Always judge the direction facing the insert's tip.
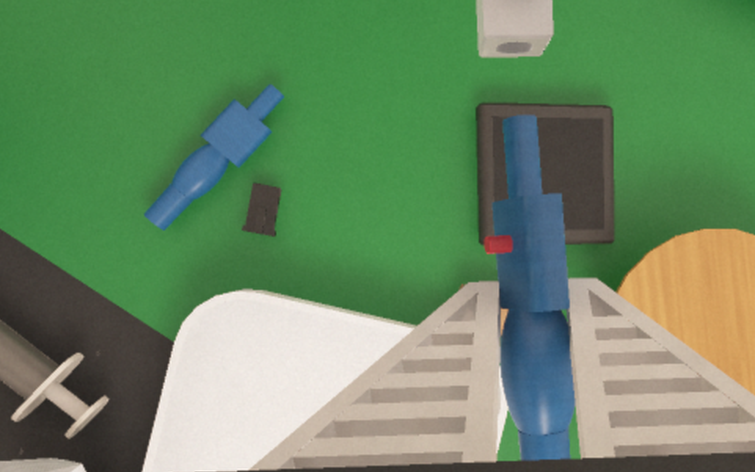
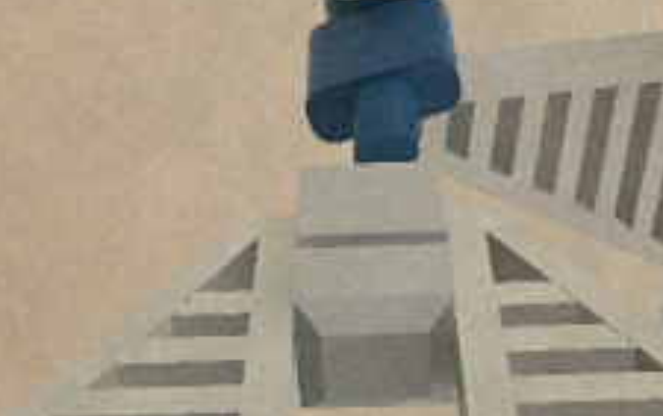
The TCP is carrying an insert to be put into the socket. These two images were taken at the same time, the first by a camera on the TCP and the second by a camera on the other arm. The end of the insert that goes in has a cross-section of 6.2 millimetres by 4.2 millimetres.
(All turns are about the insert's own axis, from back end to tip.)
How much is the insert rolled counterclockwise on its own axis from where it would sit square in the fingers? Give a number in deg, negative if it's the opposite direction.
23
